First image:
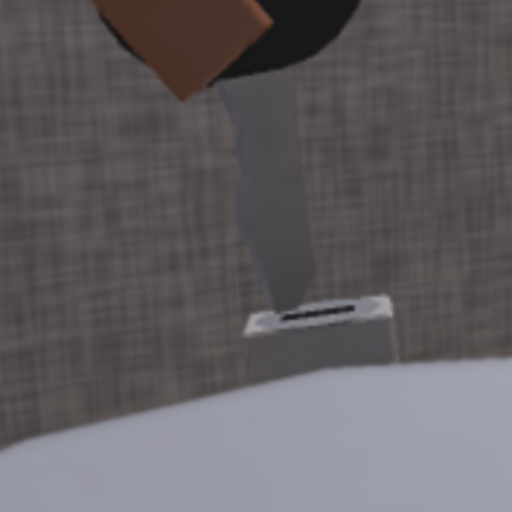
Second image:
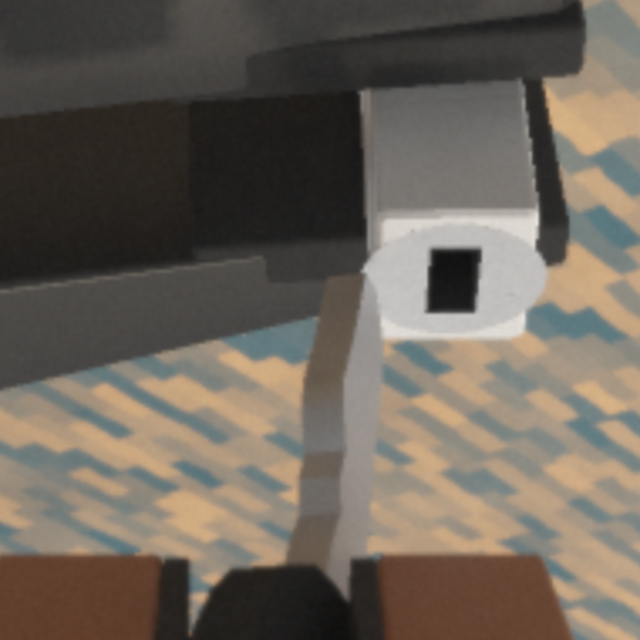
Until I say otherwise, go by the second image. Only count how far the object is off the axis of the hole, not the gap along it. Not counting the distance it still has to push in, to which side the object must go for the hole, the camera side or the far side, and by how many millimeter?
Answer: To the far side, 3.5 mm.
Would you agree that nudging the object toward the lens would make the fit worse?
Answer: Yes
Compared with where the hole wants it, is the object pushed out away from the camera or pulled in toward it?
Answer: Pulled in
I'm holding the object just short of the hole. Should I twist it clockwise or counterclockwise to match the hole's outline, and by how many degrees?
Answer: Clockwise, 20 degrees.
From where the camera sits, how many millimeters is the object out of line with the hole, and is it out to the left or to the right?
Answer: 6.9 mm, to the left
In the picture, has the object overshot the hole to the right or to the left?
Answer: It has overshot to the left.
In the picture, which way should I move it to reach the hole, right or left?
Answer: right
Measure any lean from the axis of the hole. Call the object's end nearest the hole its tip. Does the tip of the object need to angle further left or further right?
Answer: Further left
